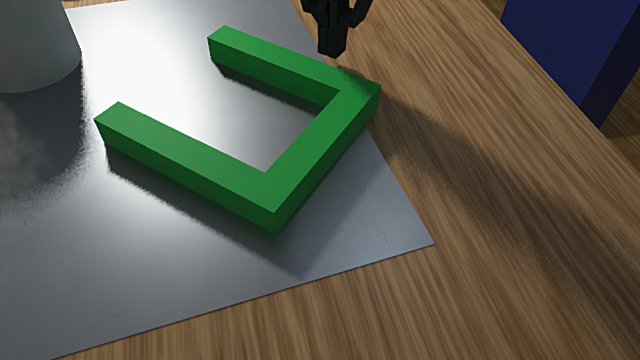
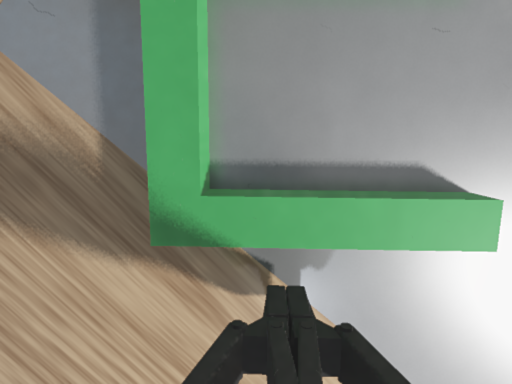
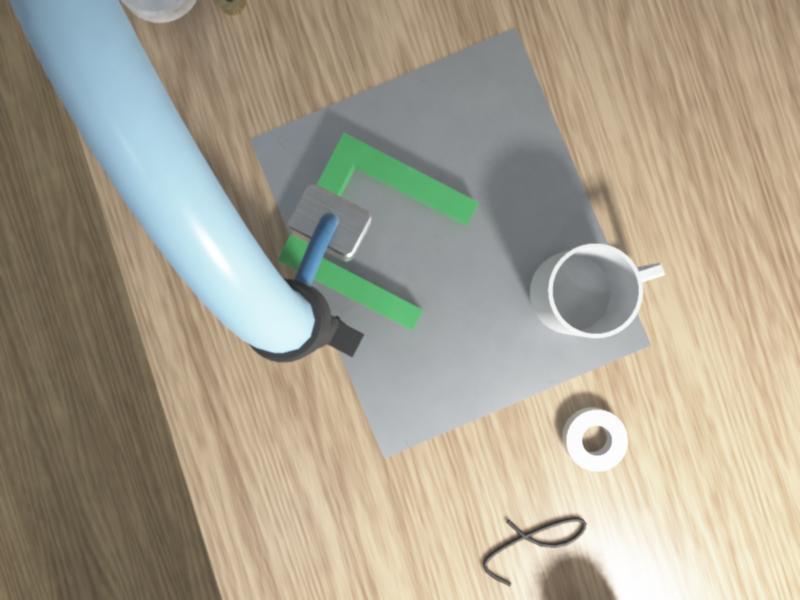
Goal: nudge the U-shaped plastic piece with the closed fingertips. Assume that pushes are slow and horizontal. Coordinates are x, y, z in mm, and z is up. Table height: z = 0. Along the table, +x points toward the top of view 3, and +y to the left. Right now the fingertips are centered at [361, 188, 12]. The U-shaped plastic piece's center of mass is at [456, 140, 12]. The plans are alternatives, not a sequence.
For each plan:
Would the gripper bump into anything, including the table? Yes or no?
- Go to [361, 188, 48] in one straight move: No
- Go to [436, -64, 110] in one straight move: No
